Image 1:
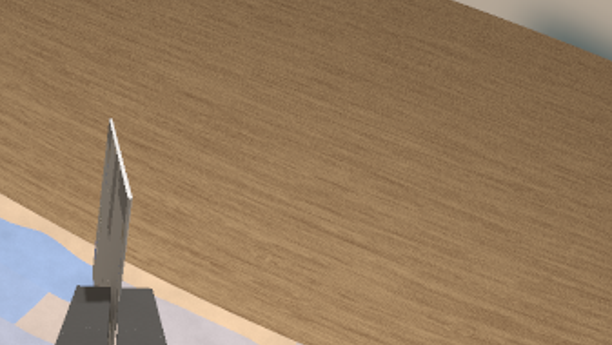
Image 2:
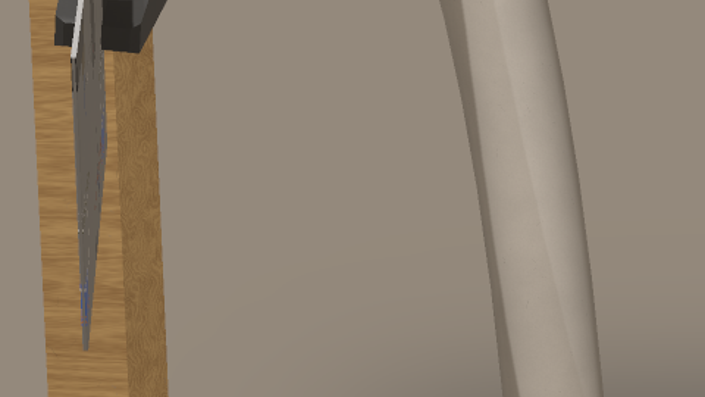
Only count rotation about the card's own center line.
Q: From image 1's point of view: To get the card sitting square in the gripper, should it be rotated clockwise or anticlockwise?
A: anticlockwise

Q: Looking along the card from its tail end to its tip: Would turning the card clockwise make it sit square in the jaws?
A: no
